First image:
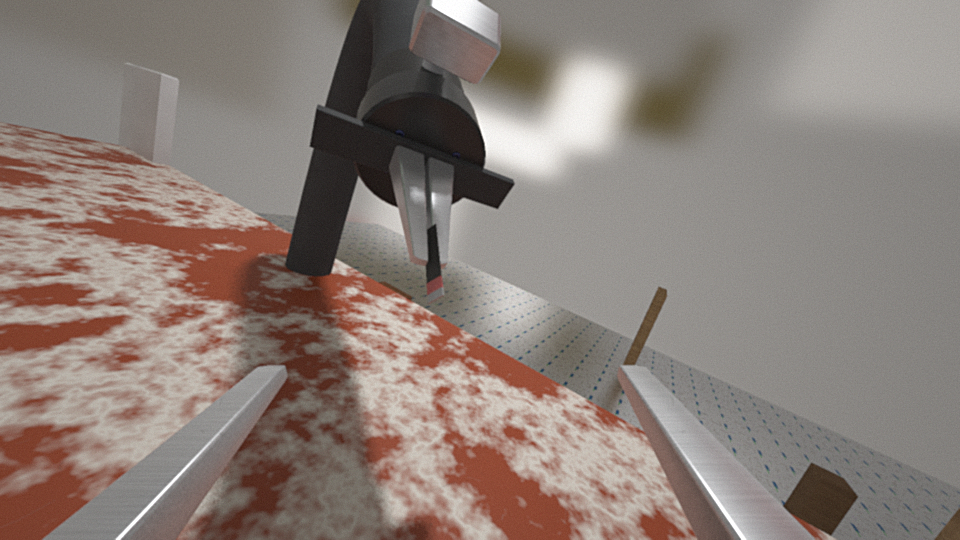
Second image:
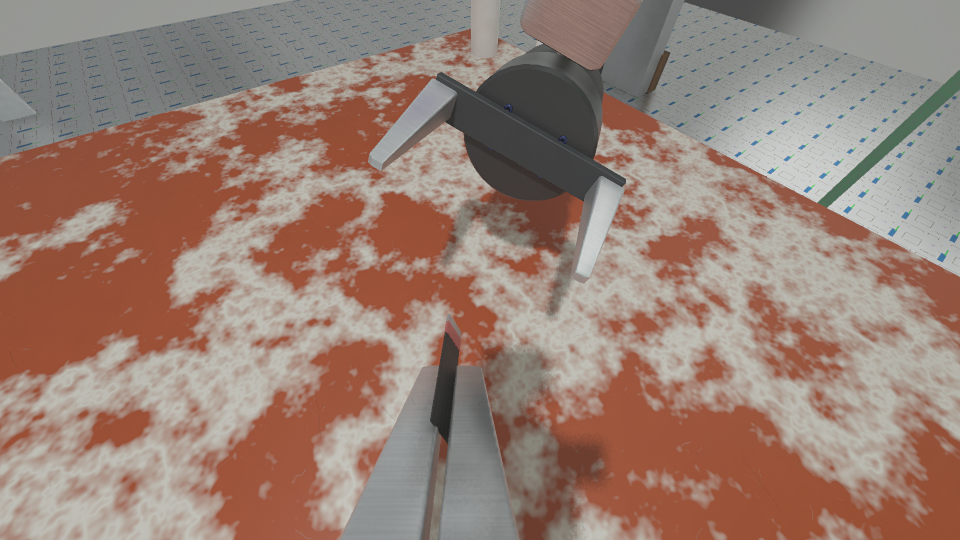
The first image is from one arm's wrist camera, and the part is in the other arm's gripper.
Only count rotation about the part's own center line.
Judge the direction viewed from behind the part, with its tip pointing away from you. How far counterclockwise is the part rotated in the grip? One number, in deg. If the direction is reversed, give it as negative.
27
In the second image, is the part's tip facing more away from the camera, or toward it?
Away
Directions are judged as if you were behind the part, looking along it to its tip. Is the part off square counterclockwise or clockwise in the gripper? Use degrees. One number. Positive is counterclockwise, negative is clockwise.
27
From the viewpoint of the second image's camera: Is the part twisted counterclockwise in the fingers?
Yes
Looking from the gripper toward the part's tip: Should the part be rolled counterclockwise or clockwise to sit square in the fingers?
Clockwise
